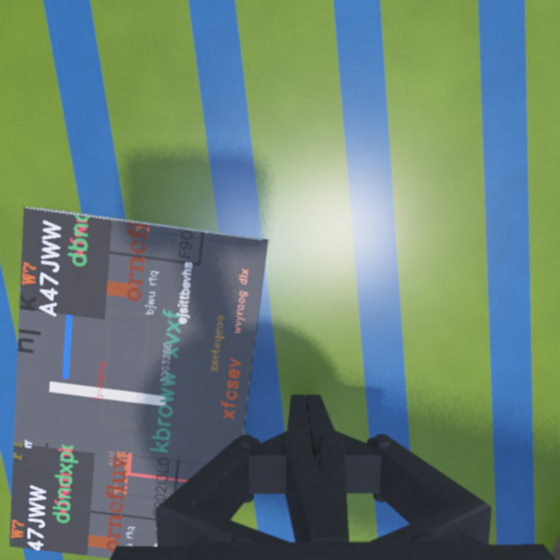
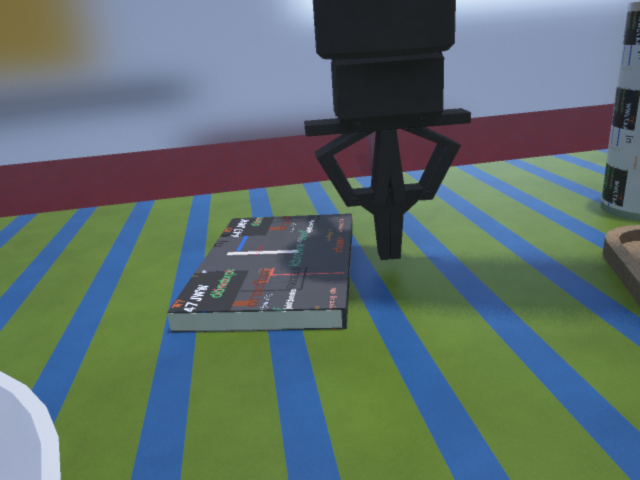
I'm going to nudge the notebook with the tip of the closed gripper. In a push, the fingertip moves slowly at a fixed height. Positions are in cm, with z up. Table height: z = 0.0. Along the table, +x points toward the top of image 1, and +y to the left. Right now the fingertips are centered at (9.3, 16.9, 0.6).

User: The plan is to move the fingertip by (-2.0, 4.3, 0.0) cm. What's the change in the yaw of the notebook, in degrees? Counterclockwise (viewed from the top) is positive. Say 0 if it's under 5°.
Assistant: -16
